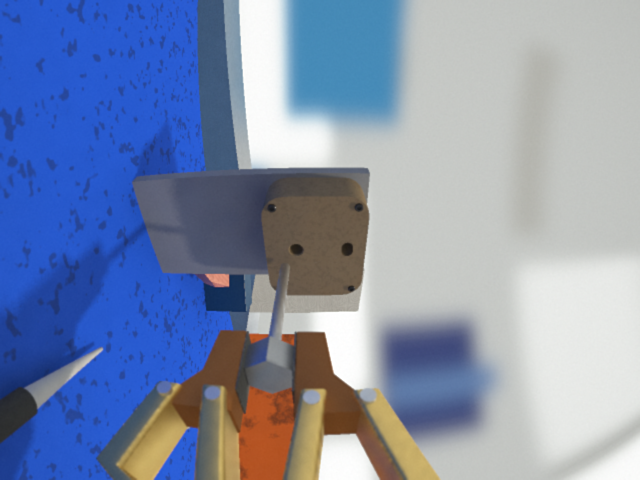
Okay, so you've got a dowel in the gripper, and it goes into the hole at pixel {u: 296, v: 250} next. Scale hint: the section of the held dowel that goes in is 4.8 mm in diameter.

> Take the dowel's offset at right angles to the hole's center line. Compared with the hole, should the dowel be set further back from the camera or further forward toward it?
Further forward
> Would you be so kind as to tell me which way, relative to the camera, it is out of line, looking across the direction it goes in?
Away from the camera
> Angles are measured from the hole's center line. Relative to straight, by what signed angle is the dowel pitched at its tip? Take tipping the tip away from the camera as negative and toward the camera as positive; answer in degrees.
-11°
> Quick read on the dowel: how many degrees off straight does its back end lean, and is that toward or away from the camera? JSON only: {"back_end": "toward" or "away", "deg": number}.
{"back_end": "toward", "deg": 11}
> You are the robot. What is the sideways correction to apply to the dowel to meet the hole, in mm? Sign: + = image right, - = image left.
+4.8 mm
